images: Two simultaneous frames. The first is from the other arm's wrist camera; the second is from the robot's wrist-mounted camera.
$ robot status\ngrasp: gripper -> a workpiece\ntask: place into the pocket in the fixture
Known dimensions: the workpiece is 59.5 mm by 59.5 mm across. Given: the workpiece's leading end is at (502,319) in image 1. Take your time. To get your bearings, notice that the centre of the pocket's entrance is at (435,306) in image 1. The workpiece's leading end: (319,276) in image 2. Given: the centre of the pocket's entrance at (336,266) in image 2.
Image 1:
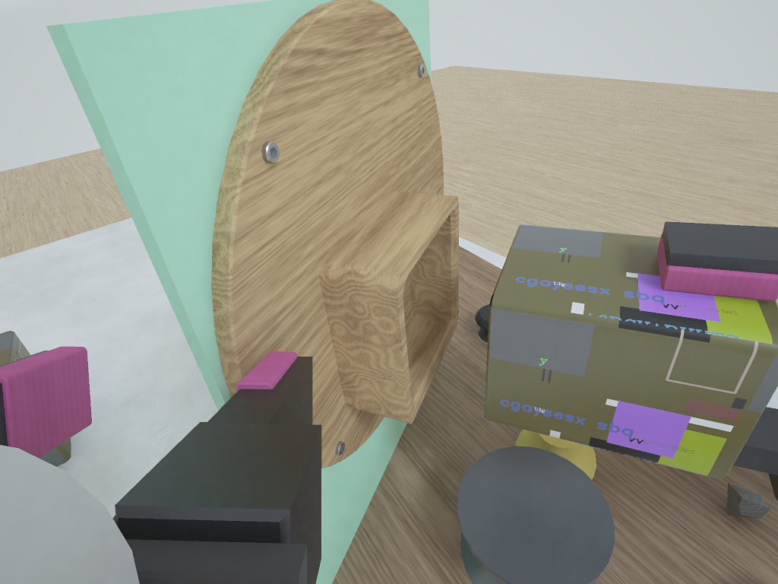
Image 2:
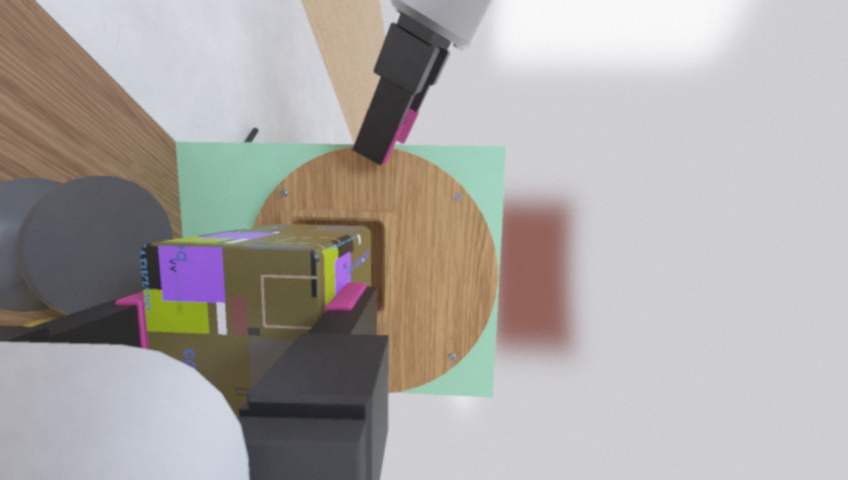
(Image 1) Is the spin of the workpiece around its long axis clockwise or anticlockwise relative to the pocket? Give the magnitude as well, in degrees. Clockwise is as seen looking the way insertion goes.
0°
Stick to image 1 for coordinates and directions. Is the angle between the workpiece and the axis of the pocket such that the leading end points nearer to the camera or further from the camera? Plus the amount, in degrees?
0°
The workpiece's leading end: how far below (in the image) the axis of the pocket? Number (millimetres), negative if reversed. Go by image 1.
0
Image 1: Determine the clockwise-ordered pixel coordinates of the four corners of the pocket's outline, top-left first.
(455,210), (455,320), (414,408), (404,285)
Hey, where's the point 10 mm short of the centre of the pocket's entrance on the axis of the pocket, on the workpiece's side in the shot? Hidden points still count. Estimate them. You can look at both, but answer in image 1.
(457,310)
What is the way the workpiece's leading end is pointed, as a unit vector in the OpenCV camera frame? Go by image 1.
[-0.92, -0.15, 0.37]
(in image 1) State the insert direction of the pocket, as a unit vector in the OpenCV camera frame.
[-0.92, -0.16, 0.37]
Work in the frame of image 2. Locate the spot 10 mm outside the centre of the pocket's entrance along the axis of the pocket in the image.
(330,270)
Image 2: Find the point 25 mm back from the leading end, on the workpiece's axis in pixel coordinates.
(301,288)
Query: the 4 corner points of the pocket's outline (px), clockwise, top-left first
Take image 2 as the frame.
(289,219), (382,221), (381,313), (292,309)
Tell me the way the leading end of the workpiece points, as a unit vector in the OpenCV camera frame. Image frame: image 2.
[0.05, -0.13, 0.99]
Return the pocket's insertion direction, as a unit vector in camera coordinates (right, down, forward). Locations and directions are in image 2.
[0.05, -0.13, 0.99]
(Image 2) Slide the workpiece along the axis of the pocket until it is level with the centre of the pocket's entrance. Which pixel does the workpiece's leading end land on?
(336,266)
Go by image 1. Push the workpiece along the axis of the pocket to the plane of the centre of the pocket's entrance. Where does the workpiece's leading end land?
(434,307)
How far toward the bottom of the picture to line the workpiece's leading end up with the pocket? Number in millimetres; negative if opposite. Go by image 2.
0
